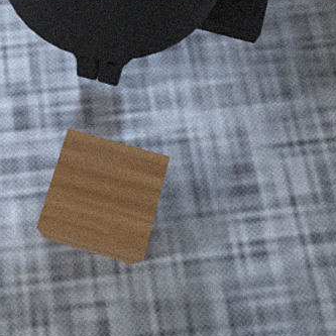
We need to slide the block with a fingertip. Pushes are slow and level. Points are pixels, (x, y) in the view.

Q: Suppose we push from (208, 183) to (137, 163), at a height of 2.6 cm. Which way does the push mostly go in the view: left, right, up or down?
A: left

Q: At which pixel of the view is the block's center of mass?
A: (101, 201)

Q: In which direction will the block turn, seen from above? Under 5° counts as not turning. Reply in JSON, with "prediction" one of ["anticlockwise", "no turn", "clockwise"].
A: {"prediction": "anticlockwise"}
